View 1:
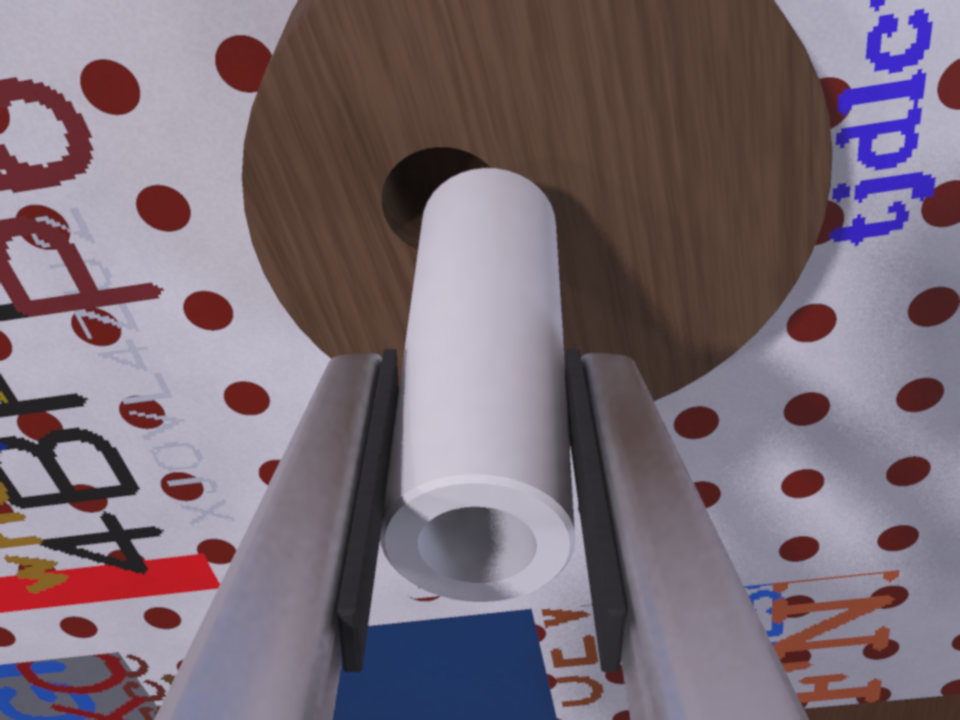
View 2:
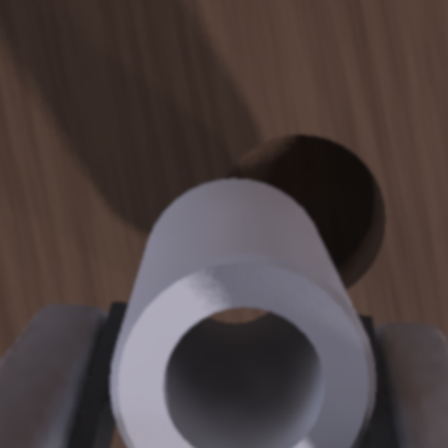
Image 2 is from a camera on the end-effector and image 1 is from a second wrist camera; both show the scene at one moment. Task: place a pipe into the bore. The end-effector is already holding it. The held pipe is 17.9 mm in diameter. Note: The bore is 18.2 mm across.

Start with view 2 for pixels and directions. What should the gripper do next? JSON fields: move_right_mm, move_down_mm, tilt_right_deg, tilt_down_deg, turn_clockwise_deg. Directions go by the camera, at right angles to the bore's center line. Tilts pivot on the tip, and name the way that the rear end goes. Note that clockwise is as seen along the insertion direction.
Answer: {"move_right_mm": 6.9, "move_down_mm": -3.2, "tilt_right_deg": -1, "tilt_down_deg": 1, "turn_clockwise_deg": 0}
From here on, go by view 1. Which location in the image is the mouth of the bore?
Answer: (443,203)
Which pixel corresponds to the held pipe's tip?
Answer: (488,227)
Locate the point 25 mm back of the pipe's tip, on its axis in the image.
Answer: (484,345)
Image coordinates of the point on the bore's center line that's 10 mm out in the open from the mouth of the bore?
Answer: (440,239)
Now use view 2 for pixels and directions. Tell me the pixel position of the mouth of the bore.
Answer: (300,219)
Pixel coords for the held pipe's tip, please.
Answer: (234,269)
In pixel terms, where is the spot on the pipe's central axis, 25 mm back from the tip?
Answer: (238,312)
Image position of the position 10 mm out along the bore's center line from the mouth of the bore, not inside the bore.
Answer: (303,232)
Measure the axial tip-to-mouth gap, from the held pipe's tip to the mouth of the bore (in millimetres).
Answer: 12.9
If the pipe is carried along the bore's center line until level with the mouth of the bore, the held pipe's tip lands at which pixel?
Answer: (236,250)
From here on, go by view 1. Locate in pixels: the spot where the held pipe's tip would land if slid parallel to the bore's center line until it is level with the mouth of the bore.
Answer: (488,180)
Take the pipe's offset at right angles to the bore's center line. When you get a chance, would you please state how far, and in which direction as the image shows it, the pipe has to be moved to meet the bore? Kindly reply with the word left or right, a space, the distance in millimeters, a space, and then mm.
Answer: left 6.5 mm
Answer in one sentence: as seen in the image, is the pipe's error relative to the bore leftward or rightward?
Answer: Its error is rightward.
